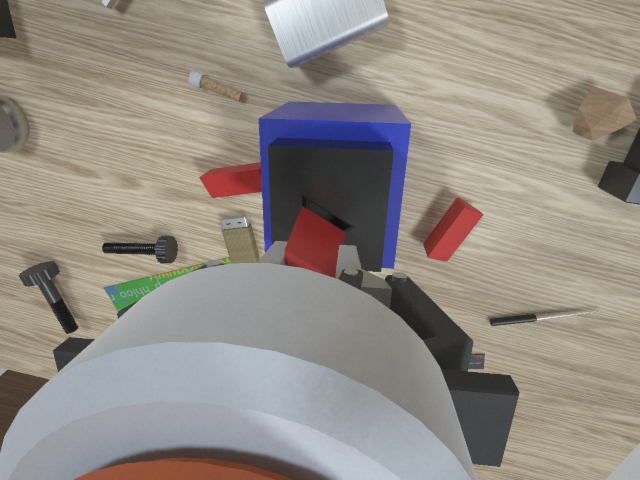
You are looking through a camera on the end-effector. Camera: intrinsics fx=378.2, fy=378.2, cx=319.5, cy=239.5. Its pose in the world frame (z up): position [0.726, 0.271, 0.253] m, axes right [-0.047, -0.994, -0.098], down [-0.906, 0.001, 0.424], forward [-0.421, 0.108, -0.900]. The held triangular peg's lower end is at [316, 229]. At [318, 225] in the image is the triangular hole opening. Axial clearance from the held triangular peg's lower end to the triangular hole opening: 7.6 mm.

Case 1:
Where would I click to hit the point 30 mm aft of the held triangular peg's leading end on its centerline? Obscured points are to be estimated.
[308, 258]
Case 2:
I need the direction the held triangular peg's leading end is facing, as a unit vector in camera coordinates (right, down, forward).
[0.10, -0.42, 0.90]
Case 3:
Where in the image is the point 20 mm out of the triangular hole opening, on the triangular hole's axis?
[313, 242]
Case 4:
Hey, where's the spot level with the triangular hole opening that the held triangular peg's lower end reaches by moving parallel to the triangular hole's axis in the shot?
[318, 223]
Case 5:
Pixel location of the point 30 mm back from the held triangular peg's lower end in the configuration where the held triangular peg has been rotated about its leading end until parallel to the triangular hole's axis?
[308, 258]
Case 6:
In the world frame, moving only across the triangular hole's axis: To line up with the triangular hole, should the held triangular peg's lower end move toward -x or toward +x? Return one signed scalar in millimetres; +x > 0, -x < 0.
-1
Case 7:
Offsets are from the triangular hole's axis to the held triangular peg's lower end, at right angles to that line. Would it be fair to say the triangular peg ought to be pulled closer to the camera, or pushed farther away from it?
pushed
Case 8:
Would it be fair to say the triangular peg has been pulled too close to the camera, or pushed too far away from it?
pulled
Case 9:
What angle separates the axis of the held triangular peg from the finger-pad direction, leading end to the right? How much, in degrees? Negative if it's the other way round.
0
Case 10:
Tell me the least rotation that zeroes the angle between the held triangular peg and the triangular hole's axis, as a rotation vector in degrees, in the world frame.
[0, 0, 0]
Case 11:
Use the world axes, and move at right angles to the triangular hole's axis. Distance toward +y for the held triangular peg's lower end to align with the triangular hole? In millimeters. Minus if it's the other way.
0
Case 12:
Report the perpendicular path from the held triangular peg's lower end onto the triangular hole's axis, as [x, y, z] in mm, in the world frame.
[-1.2, 0.1, 0.0]
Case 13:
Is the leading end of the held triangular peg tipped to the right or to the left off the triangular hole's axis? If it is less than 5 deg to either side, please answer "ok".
ok
